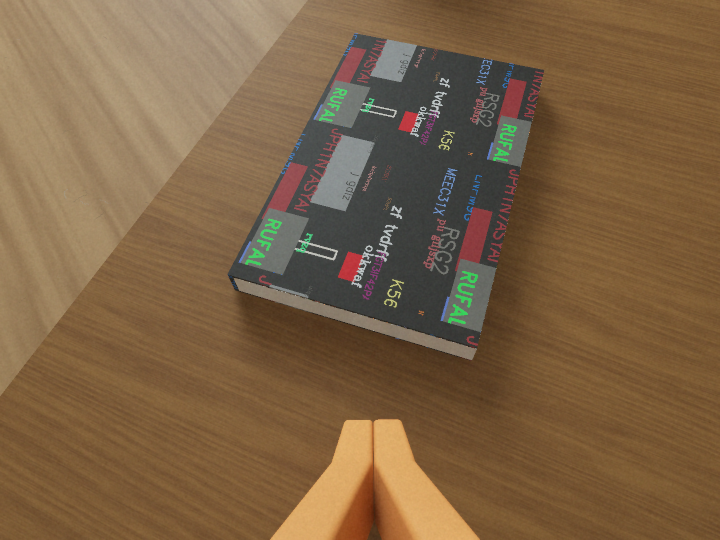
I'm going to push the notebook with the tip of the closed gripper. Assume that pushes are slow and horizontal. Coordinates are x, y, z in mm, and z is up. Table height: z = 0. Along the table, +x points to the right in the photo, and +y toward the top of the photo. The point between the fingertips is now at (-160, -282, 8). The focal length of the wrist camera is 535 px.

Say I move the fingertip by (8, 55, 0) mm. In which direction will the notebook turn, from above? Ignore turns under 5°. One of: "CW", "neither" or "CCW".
neither

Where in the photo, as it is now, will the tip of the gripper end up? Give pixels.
(393, 288)

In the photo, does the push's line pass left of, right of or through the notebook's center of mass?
Through it
